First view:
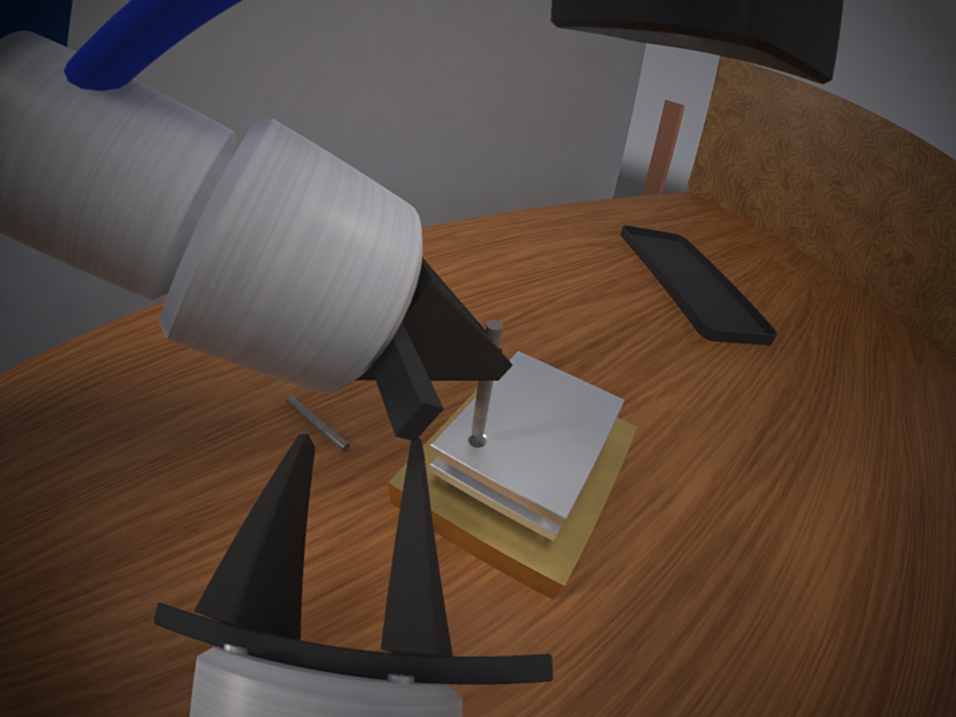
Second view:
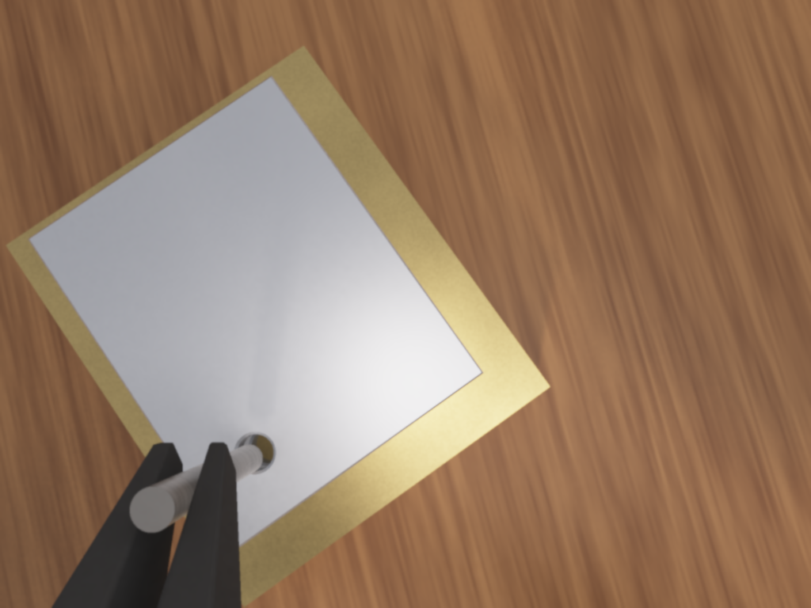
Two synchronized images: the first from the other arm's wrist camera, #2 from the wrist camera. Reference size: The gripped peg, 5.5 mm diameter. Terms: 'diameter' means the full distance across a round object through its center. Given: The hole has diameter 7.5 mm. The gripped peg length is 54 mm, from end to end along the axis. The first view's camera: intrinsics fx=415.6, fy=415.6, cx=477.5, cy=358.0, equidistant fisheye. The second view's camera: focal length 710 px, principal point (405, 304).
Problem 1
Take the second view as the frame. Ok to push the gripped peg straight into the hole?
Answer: Yes. It's lined up and straight, so guide it straight in.
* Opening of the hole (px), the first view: (477, 439)
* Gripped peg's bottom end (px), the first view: (477, 431)
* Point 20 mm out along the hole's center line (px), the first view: (482, 407)
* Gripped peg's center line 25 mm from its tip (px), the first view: (484, 388)
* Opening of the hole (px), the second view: (254, 452)
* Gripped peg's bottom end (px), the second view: (248, 458)
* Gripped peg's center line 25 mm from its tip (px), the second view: (214, 476)
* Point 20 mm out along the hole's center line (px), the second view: (230, 465)
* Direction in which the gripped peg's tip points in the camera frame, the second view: [0.00, 0.10, 0.99]
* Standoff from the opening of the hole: 5.6 mm
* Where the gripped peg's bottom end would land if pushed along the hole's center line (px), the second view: (254, 455)
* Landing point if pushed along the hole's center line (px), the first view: (476, 440)

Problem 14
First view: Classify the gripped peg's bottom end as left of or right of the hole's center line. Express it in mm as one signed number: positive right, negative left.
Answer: -0.4

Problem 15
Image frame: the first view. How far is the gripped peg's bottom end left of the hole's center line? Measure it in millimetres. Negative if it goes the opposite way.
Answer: +0.4

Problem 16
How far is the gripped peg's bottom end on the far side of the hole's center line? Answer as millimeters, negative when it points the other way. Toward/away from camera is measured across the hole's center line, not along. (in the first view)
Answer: -0.3

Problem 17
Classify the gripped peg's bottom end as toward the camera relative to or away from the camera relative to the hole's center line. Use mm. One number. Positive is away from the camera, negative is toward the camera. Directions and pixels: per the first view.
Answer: -0.3
